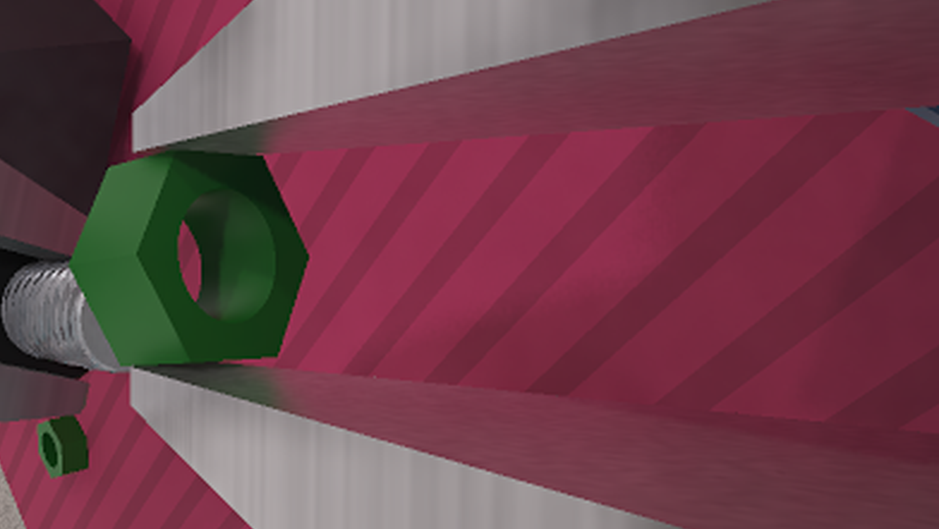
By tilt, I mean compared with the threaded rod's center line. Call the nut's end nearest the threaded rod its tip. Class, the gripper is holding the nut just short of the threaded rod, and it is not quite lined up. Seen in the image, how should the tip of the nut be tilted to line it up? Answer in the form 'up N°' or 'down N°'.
up 7.4°

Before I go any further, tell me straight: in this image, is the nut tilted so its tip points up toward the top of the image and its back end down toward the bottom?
No

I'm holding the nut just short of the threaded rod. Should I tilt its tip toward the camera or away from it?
Away from the camera.

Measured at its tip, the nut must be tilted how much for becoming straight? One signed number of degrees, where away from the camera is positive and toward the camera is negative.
+7.7°

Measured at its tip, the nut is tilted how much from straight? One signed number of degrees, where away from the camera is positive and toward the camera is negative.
-7.7°

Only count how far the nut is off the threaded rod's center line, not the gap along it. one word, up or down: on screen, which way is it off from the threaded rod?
up

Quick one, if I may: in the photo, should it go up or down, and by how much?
Down, 4.5 mm
